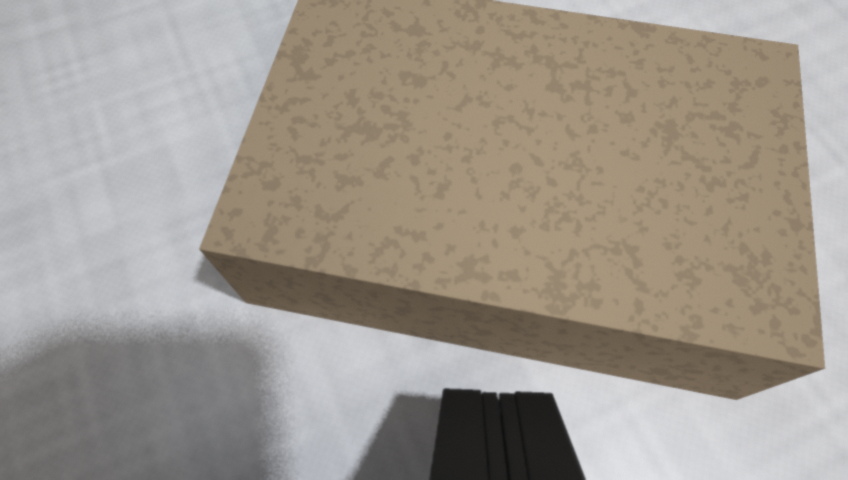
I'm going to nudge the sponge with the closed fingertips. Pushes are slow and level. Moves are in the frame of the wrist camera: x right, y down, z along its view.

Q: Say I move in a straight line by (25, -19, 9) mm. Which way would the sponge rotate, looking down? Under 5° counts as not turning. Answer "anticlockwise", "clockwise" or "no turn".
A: anticlockwise

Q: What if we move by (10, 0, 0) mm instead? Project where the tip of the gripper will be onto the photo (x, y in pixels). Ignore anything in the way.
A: (561, 427)

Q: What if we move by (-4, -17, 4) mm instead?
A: (464, 312)
